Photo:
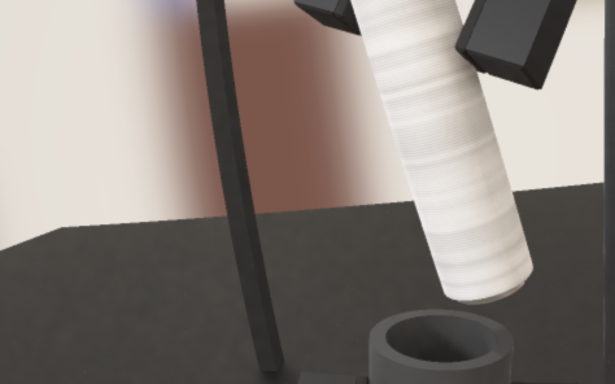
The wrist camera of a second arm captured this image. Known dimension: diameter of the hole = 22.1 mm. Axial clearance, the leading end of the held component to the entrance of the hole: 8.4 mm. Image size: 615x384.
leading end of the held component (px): (490, 286)
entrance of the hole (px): (441, 337)
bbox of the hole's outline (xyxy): [385, 315, 497, 362]
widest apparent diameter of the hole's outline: 112 px
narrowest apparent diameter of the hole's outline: 47 px
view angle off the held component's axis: 67°
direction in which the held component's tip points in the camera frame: [0.29, 0.94, 0.17]
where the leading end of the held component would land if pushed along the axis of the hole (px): (488, 324)

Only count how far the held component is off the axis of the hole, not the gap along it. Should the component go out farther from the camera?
No

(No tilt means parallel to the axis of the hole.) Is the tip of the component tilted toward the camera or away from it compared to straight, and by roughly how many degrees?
Away from the camera, 3°
